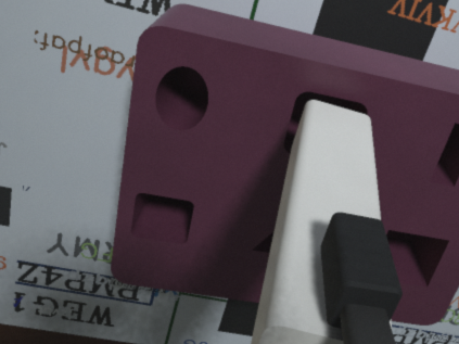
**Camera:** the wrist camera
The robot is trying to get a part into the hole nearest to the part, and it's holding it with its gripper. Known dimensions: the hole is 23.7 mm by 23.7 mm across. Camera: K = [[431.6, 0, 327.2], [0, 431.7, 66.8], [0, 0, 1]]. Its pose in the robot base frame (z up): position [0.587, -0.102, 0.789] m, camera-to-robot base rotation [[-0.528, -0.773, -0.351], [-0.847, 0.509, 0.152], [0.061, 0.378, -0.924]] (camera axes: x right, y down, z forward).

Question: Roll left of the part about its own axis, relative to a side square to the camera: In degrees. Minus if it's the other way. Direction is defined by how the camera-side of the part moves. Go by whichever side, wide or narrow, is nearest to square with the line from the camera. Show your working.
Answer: Across its tip, its midline runs from [298, 126] to [362, 144]
Square to the camera, that would run from [297, 133] to [363, 137]
So it's rolled about 14° right
Answer: -14

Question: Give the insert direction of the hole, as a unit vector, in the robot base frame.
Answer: [0.00, 0.00, -1.00]

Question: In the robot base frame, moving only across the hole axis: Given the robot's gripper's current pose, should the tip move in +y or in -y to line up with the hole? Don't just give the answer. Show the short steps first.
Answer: Move right ≈ -1.5 mm, along [-0.44, -0.90, 0.00]
Move away from the camera ≈ 1.0 mm, along [-0.90, 0.44, 0.00]
y: -1.5 × -0.9 + 1.0 × 0.44 = 1.8 mm
Answer: +y

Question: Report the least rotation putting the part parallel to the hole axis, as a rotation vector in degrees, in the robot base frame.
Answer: [5, -2, 0]

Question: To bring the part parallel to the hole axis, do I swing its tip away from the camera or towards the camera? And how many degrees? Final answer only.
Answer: 0 degrees

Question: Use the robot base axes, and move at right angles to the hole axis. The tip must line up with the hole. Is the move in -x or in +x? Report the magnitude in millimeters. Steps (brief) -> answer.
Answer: Move right ≈ -1.5 mm, along [-0.44, -0.90, 0.00]
Move away from the camera ≈ 1.0 mm, along [-0.90, 0.44, 0.00]
x: -1.5 × -0.44 + 1.0 × -0.9 = -0.2 mm
Answer: 0.2 mm -x

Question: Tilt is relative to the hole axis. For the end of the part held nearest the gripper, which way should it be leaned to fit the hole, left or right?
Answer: right

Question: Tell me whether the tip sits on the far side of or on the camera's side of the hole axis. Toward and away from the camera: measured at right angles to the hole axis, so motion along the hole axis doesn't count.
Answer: camera's side
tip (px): [330, 135]
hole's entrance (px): [325, 129]
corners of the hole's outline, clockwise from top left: [298, 89], [370, 105], [349, 165], [281, 152]
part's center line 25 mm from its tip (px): [327, 187]
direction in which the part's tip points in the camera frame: [0.04, -0.39, 0.92]
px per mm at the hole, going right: 3.1
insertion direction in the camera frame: [-0.06, -0.38, 0.92]
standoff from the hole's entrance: 5.8 mm
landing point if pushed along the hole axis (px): [329, 126]
